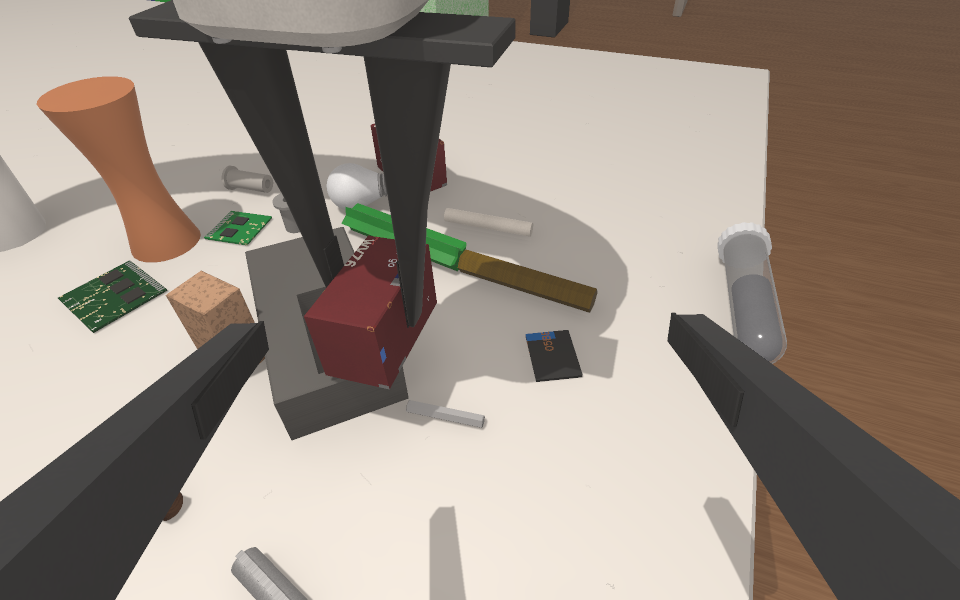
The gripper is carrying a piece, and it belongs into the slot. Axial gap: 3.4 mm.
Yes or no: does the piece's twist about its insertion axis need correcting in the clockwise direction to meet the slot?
No

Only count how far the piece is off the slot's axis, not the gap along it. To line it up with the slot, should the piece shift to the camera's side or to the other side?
the other side

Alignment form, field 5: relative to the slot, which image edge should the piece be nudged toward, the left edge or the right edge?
Left edge

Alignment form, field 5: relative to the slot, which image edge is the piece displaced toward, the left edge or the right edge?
Right edge

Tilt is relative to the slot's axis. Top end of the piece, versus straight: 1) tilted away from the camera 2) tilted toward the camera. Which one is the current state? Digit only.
1

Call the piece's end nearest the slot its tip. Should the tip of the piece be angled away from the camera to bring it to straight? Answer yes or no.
yes

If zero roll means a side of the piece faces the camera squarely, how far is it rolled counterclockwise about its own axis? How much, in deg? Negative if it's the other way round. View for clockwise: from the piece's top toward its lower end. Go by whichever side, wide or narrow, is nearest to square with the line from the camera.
-34.4

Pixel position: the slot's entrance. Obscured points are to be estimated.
(338, 321)

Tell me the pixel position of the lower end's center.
(385, 337)

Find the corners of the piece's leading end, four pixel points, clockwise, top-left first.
(382, 295), (435, 304), (389, 388), (328, 375)

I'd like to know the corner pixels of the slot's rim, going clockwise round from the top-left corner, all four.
(296, 294), (355, 277), (385, 351), (318, 374)

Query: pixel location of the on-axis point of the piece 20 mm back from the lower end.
(377, 306)

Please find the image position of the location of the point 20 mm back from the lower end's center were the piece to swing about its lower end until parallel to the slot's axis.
(378, 307)

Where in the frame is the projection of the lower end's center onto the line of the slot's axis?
(337, 317)
